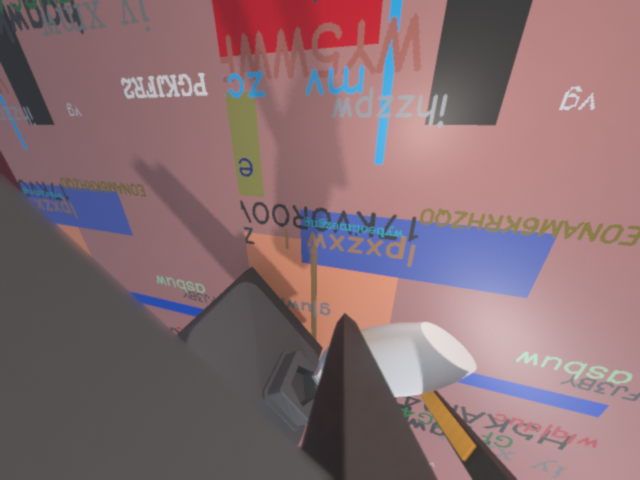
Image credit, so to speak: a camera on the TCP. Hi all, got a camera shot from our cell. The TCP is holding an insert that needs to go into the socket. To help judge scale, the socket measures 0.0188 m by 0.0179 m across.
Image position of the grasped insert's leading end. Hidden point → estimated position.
[325, 376]
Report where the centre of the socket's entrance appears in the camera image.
[304, 384]
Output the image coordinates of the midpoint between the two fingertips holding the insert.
[384, 354]
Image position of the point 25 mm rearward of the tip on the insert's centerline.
[349, 370]
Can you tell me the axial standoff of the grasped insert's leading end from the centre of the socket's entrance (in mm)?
12
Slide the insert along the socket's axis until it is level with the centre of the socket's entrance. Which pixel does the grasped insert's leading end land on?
[308, 381]
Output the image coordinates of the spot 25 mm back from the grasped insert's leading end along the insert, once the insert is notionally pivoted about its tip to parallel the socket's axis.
[367, 365]
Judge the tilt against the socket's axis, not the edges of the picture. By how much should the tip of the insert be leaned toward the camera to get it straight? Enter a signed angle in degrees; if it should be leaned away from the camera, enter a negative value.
27°
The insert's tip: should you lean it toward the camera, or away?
toward
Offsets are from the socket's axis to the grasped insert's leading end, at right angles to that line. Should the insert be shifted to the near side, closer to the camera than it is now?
Yes
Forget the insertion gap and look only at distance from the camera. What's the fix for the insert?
Move it toward the camera.
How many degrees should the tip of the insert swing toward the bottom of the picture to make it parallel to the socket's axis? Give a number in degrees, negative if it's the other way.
+1
